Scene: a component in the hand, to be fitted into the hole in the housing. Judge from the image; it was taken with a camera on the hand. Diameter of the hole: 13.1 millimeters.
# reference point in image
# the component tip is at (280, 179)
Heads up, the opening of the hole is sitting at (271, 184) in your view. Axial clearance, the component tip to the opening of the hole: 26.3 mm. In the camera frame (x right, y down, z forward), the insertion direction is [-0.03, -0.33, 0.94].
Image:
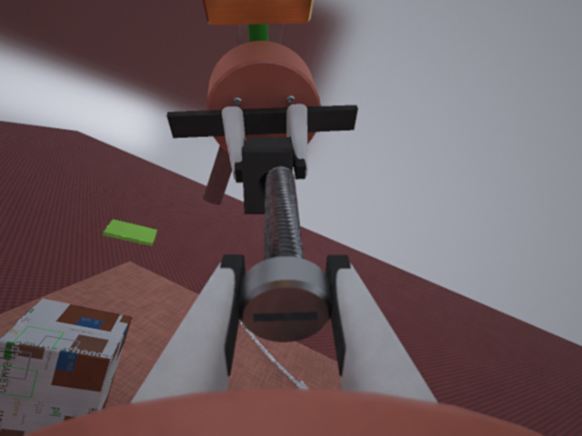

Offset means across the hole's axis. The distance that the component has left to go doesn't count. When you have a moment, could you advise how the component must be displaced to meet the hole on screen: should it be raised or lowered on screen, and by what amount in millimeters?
Lowered, 9 mm
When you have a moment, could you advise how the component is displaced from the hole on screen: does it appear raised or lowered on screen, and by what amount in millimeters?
Raised, 9 mm
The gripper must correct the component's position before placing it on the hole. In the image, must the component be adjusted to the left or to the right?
To the left
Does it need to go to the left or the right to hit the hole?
left
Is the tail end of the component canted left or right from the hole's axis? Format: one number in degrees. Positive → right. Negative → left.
1
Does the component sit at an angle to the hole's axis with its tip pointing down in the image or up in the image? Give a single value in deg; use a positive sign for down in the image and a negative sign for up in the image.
-15
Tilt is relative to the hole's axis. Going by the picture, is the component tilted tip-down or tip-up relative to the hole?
tip-up
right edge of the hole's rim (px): (284, 184)
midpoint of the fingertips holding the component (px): (285, 267)
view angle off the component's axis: 29 degrees
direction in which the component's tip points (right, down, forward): [-0.04, -0.56, 0.82]
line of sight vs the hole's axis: 15 degrees
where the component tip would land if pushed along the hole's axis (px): (280, 166)
